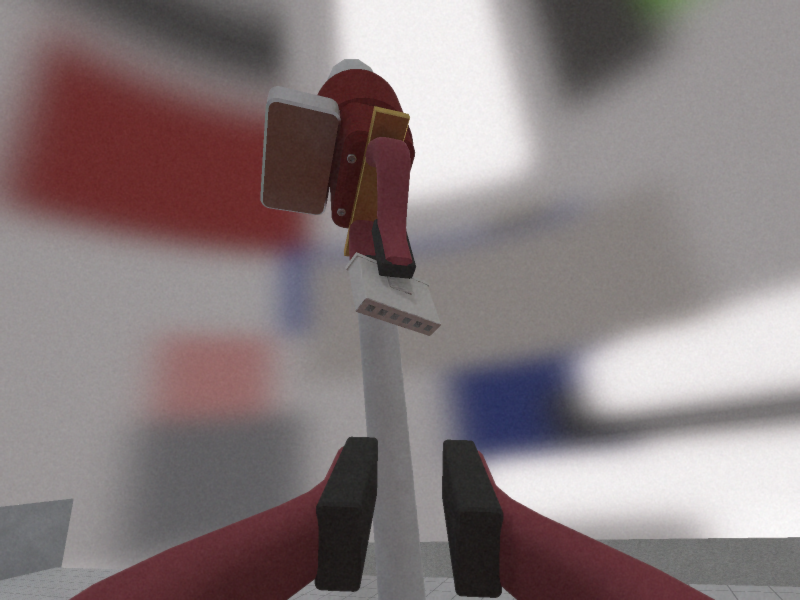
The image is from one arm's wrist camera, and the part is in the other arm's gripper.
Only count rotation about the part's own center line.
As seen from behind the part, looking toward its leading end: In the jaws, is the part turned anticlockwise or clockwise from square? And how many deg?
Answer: Anticlockwise, 21.0°

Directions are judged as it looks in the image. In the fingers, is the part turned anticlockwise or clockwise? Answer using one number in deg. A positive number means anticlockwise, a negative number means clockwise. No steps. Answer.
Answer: -21.0

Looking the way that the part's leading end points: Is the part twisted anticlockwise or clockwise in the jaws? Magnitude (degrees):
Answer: Anticlockwise, 21.0°
